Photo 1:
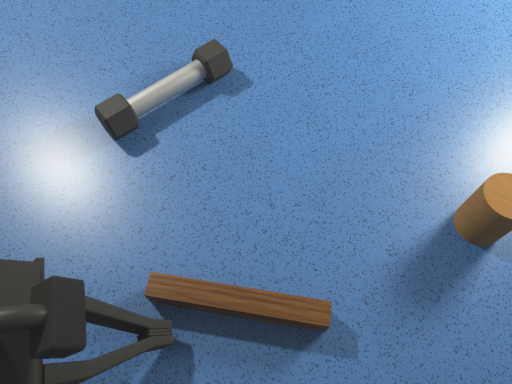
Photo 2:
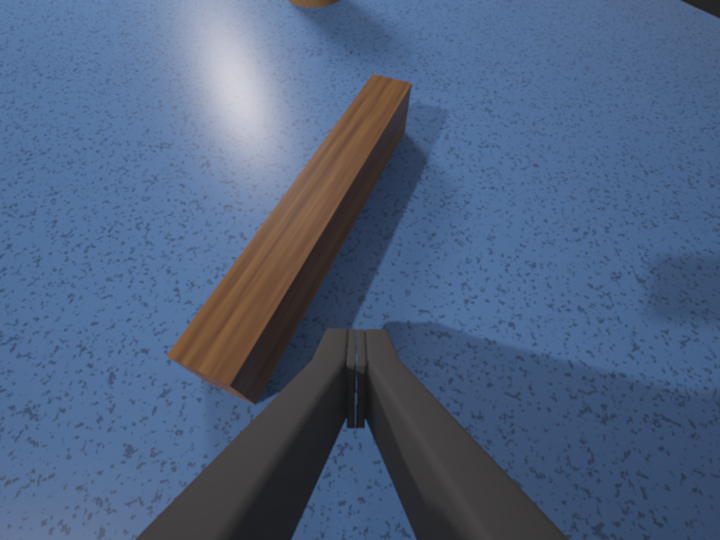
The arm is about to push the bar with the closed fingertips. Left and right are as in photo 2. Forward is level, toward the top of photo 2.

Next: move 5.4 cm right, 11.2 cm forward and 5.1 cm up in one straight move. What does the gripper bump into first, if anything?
Nothing

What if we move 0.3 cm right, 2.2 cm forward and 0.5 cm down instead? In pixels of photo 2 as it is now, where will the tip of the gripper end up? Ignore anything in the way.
(365, 303)
